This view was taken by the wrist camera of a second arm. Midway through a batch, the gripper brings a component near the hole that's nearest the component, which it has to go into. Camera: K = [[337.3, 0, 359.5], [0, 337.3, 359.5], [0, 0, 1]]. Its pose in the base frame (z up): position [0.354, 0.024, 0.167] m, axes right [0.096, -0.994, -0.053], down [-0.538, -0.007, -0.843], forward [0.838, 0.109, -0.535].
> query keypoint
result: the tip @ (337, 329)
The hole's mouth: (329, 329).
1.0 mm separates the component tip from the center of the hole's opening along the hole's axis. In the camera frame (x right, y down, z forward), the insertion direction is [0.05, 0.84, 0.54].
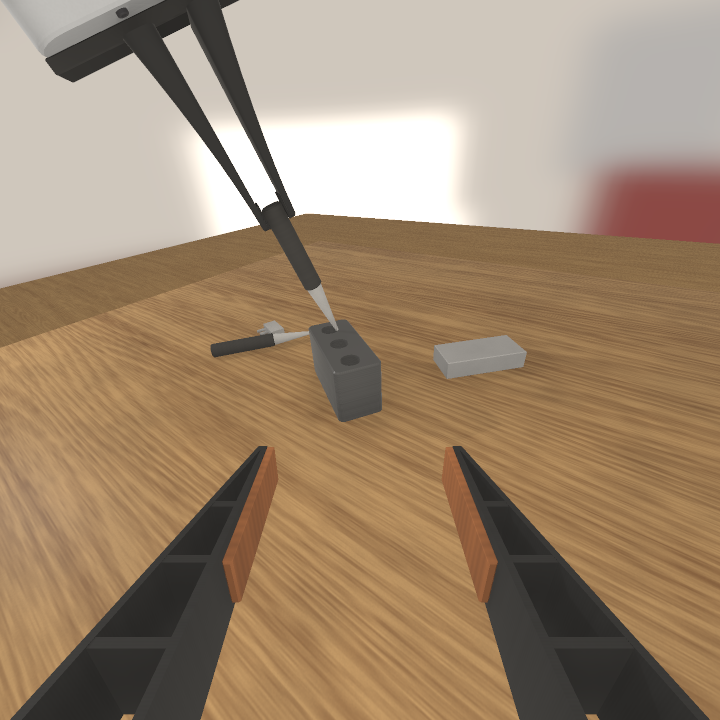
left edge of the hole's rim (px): (321, 330)
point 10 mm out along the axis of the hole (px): (328, 318)
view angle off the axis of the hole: 63°
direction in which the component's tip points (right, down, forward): [0.37, 0.72, 0.59]
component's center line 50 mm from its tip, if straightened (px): (331, 268)
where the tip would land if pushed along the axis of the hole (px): (337, 330)
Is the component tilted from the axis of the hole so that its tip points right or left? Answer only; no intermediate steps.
right
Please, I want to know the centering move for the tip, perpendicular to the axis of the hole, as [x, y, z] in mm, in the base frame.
[2.2, 6.6, 0.0]
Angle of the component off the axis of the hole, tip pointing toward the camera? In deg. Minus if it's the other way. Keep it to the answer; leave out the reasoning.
-5
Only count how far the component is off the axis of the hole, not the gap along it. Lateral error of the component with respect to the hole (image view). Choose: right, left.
Right
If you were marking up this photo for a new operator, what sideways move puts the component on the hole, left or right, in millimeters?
Left, 6.0 mm
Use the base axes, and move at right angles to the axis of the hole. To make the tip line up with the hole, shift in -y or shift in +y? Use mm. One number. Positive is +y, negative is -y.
6.6
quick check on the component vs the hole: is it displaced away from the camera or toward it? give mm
toward the camera, 3.6 mm
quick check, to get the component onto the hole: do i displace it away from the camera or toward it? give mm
away from the camera, 3.6 mm
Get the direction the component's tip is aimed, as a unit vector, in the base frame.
[0.15, -0.31, -0.94]
